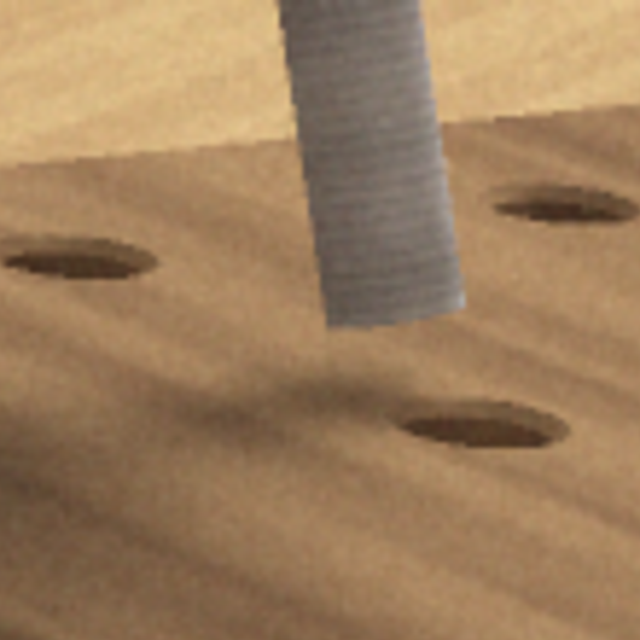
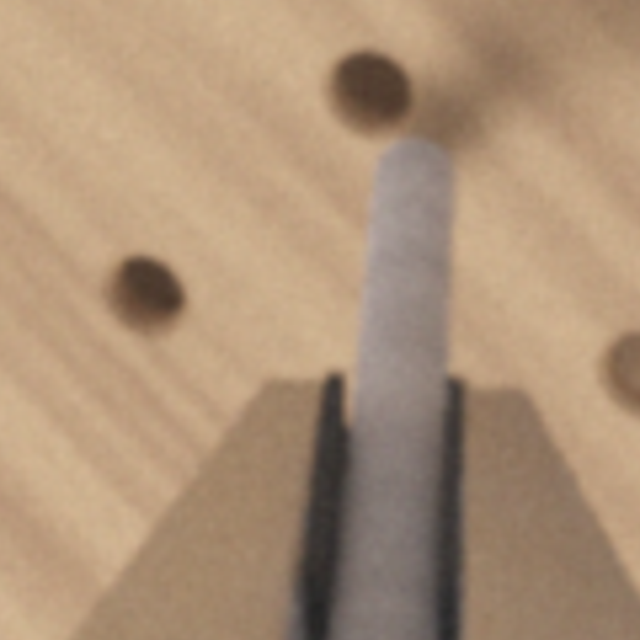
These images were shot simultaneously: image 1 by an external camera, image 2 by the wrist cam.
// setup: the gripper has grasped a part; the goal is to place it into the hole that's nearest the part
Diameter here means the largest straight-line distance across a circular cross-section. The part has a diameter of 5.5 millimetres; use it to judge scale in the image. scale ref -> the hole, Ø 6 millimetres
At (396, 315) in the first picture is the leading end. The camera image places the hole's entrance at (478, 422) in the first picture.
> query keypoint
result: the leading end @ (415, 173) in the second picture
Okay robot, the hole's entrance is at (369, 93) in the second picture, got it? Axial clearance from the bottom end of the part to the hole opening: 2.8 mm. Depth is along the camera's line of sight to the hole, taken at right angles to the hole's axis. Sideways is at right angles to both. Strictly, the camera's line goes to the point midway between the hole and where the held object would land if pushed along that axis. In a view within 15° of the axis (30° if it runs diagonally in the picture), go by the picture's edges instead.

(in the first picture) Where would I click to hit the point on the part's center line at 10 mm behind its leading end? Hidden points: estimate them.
(357, 59)

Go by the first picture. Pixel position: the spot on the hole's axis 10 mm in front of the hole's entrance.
(503, 169)

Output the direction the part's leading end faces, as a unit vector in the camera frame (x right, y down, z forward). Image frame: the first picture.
[0.15, 0.95, 0.26]

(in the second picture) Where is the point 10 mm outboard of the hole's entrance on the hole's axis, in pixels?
(320, 164)

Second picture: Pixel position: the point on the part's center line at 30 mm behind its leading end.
(392, 508)

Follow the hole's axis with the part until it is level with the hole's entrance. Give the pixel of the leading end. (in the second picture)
(427, 153)

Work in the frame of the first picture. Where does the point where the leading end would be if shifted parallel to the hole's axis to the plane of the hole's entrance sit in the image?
(389, 385)

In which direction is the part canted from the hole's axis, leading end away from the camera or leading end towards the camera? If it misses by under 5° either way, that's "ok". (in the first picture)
Towards

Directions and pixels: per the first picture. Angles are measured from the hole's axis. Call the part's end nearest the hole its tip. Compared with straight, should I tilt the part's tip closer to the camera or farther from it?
Farther from the camera.

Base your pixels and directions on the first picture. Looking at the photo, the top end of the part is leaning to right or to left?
left

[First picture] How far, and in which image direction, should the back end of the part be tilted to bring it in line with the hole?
14° to the right

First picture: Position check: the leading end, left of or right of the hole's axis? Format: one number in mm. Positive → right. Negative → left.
-4

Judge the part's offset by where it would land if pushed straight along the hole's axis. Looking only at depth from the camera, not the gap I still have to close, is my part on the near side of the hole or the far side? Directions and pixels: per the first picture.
It's on the far side.

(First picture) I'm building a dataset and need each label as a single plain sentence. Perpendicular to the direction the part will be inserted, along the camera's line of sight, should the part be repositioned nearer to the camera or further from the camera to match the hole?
It should be repositioned nearer to the camera.

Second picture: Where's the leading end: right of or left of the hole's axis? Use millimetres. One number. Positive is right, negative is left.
5

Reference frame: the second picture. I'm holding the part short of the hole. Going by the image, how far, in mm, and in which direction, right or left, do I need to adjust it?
5 mm, left
